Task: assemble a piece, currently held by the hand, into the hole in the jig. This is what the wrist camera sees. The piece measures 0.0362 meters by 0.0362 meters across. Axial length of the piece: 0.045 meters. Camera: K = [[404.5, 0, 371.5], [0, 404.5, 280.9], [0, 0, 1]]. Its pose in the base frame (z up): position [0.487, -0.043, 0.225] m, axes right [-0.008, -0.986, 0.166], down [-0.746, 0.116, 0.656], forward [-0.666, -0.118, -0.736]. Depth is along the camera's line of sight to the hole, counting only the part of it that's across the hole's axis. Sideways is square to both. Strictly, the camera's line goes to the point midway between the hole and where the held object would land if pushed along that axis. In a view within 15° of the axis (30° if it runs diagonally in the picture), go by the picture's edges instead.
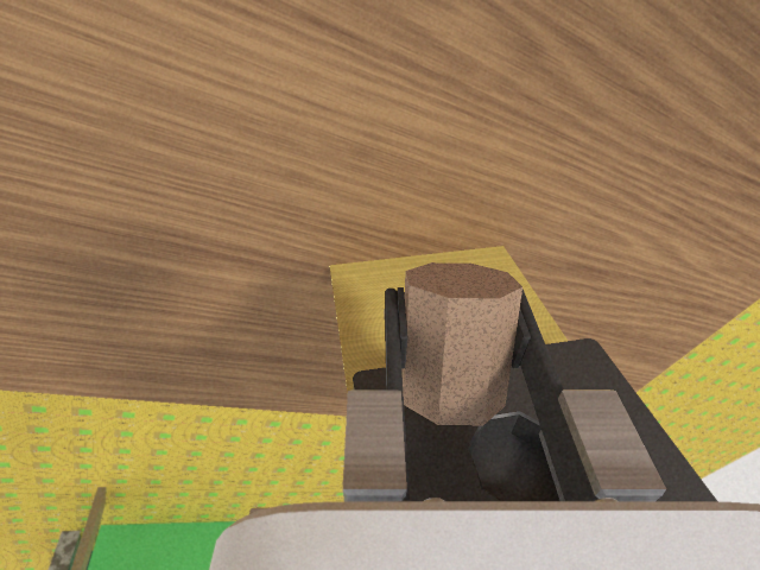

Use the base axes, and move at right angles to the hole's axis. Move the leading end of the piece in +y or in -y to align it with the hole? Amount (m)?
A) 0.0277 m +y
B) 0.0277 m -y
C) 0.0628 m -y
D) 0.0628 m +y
B
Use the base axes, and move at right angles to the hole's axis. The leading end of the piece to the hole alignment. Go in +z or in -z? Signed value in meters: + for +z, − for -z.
0.0167
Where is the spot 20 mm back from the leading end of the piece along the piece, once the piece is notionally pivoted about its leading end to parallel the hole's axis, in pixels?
(457, 359)
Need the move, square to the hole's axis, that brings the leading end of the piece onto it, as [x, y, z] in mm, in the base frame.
[0.0, -27.7, 16.7]
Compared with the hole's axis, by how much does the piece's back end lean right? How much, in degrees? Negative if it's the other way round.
-10
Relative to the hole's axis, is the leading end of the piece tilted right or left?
Right
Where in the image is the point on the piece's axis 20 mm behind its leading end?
(455, 345)
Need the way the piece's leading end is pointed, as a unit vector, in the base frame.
[-0.92, 0.08, 0.37]
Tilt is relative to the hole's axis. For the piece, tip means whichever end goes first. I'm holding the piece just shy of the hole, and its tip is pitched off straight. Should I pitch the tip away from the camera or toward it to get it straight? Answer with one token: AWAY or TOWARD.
AWAY
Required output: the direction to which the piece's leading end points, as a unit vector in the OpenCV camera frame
[-0.01, 0.94, 0.33]
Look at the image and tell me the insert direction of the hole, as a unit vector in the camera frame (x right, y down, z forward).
[0.01, 0.75, 0.67]
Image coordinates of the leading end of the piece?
(450, 392)
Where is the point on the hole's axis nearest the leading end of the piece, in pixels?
(541, 422)
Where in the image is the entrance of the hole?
(521, 458)
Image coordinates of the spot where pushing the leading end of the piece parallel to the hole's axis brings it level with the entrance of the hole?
(442, 431)
